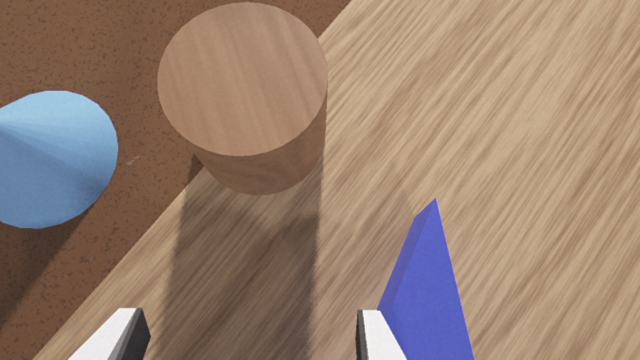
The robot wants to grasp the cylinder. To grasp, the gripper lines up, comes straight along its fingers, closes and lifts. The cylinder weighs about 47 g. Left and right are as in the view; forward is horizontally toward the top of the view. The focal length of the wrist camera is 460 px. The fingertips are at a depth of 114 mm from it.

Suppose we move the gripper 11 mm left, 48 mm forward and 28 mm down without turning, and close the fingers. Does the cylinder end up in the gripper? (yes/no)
no

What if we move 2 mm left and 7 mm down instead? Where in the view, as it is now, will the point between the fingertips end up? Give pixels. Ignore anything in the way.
(248, 322)

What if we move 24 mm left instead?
(156, 322)

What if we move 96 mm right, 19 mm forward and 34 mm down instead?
(557, 258)

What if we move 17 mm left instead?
(184, 322)
